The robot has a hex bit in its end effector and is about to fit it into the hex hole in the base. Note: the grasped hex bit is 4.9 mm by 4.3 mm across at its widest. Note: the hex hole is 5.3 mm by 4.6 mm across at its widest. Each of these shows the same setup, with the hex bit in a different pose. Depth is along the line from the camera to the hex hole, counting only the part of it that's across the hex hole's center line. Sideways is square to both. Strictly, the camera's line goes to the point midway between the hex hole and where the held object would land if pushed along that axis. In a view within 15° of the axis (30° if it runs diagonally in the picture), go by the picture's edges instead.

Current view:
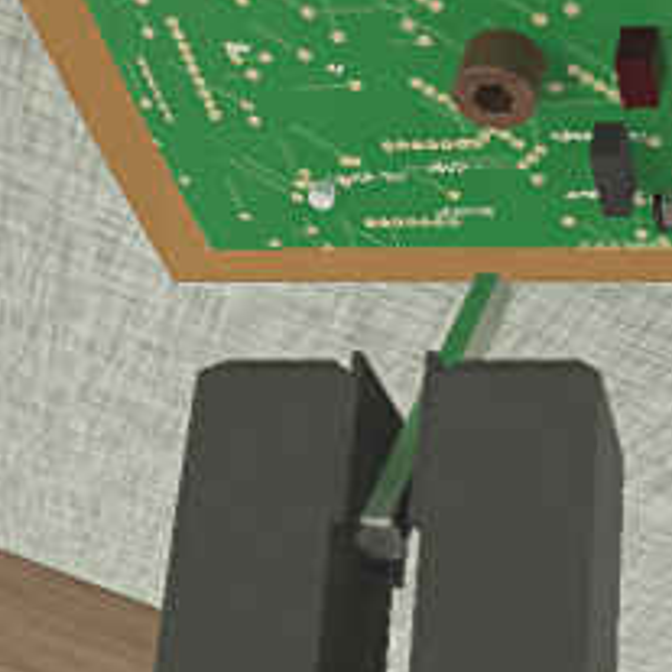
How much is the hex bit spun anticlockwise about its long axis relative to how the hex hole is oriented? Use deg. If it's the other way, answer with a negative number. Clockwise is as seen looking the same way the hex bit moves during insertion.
-2

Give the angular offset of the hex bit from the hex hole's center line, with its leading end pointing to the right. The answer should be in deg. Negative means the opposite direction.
7

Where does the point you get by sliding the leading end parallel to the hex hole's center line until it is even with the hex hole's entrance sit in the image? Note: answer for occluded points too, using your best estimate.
(535,116)

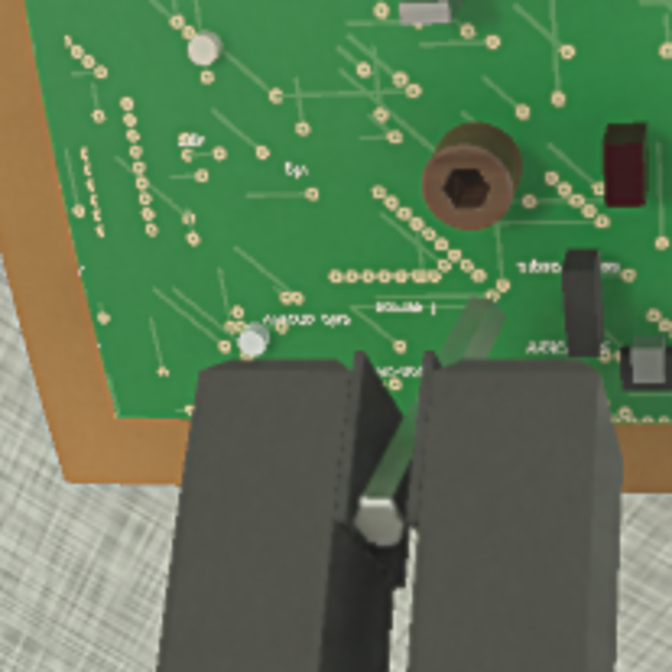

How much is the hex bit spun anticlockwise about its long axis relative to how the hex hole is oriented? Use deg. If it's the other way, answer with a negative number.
0

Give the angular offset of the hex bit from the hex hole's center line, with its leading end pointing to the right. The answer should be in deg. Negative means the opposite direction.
4

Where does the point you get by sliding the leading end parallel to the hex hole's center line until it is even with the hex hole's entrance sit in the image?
(496,279)

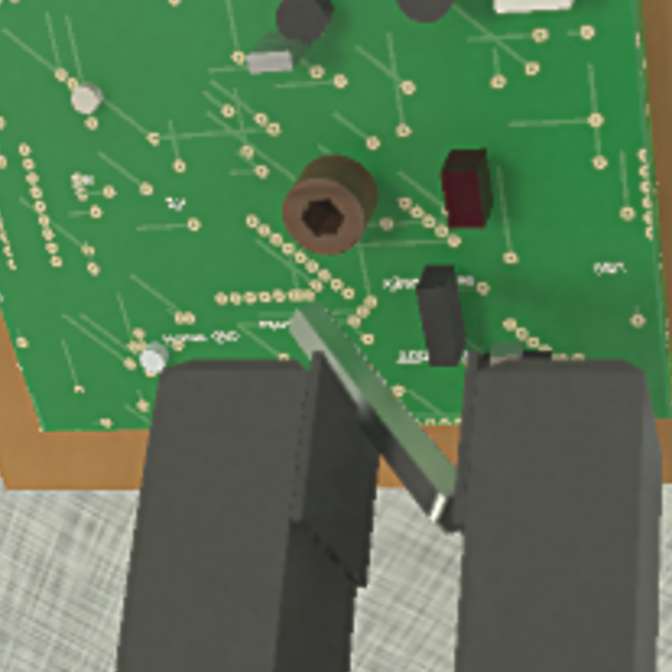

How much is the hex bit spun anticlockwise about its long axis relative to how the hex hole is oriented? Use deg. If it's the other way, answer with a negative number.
-4

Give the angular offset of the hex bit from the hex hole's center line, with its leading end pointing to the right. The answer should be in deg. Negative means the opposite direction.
-28

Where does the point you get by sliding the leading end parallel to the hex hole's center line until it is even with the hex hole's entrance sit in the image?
(356,234)

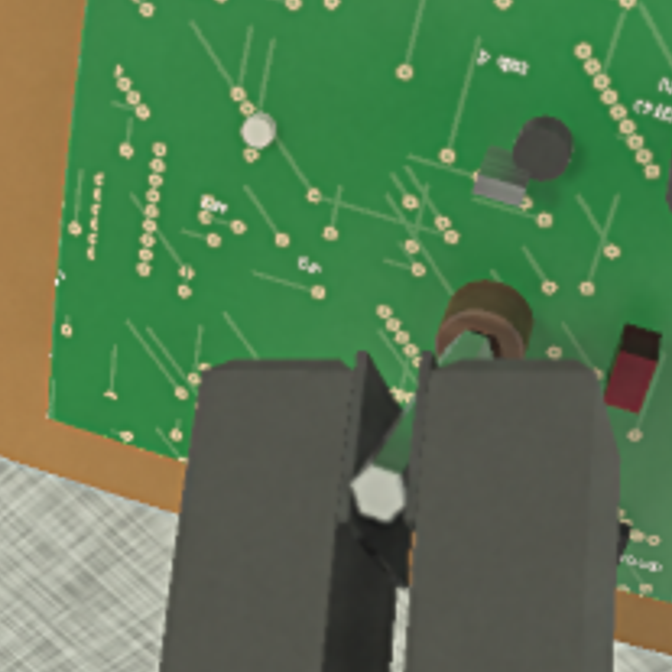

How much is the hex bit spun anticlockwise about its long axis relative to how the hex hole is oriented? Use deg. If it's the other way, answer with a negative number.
0

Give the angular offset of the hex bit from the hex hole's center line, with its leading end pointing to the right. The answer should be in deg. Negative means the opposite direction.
5

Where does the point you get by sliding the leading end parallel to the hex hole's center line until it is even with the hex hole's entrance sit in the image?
(478,331)

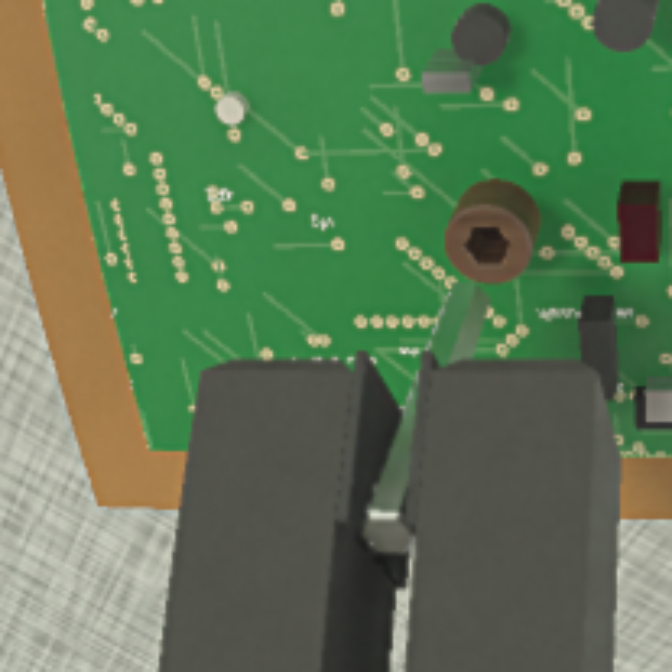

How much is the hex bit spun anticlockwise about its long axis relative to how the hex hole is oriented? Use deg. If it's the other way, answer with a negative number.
0

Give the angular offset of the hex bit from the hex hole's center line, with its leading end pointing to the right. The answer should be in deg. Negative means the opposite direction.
0

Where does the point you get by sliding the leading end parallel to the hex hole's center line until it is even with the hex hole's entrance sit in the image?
(487,246)

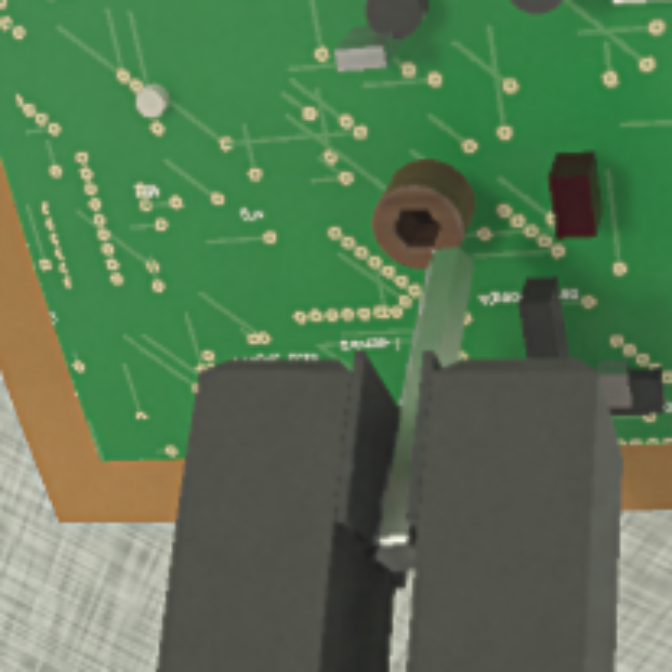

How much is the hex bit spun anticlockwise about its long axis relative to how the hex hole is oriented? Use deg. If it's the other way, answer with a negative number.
2

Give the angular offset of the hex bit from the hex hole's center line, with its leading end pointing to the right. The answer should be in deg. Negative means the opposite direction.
-7

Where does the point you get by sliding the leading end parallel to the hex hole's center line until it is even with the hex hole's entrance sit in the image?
(460,240)

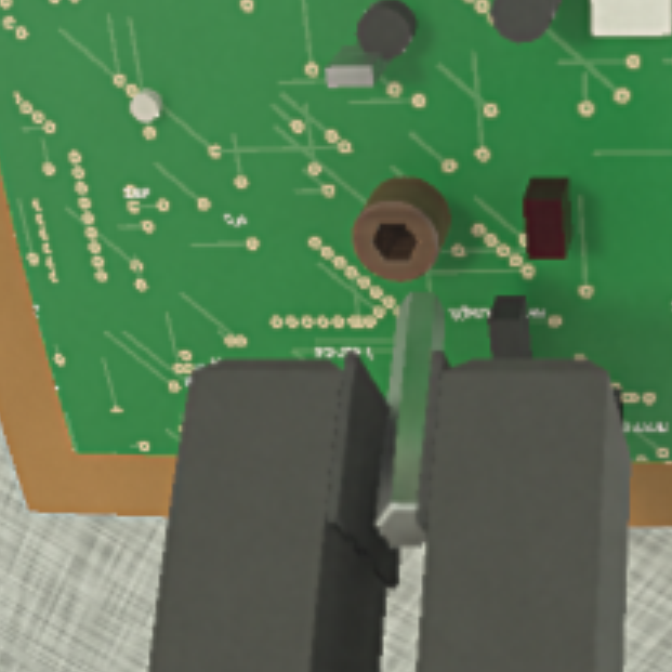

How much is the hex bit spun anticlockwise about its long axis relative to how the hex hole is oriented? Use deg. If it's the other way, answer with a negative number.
-10

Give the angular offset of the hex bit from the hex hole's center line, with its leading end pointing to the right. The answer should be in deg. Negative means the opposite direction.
-8

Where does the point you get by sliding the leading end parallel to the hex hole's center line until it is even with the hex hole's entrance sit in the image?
(440,265)

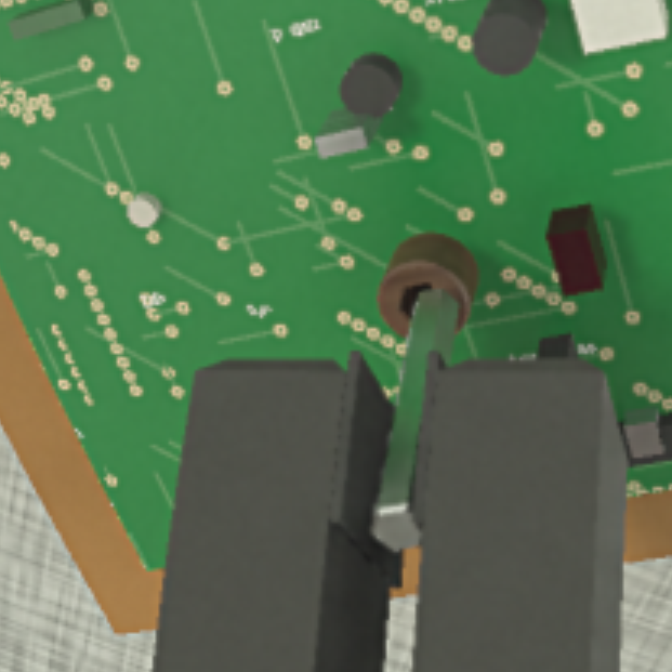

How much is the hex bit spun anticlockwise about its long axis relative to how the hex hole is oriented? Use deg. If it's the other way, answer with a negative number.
-3

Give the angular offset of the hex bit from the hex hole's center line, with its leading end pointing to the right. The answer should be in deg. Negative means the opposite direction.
-4

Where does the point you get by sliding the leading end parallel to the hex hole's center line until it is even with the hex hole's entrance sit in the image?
(436,305)
